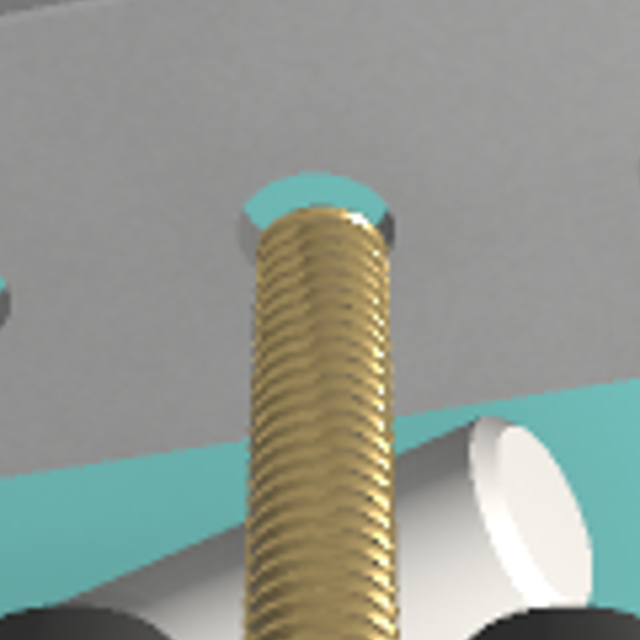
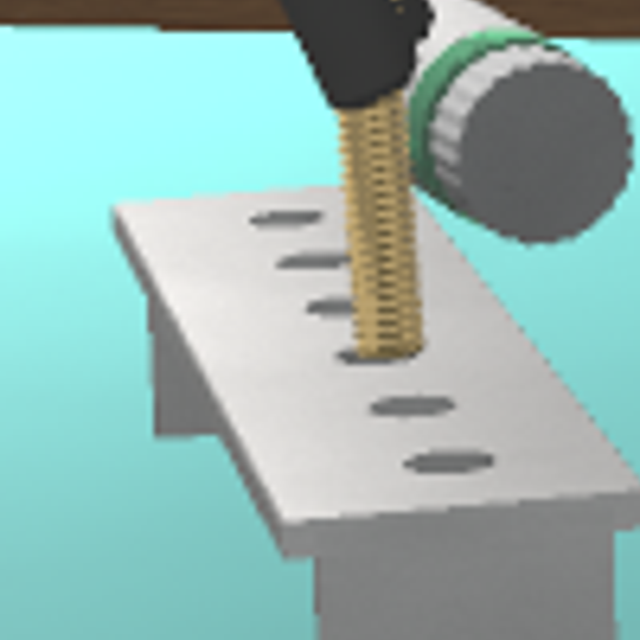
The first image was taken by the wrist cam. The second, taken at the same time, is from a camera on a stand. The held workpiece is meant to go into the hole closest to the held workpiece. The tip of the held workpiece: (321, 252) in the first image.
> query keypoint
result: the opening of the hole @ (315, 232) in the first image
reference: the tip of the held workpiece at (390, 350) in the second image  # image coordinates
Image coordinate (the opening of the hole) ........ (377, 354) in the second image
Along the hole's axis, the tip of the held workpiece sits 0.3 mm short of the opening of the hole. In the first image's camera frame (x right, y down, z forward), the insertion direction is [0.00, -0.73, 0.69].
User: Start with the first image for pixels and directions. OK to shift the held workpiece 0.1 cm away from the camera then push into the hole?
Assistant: No. That move goes the wrong way. Tilt the held workpiece's rear end 2 degrees away from the camera, pivoting on its leading end. Shift the held workpiece 0.1 cm toward the camera. Then guide it straight in.
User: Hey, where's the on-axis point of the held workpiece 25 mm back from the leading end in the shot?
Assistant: (321, 576)
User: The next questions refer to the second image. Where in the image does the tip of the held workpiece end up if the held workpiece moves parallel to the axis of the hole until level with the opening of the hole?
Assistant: (390, 353)
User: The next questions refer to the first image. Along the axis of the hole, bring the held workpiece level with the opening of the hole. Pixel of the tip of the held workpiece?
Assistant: (321, 249)
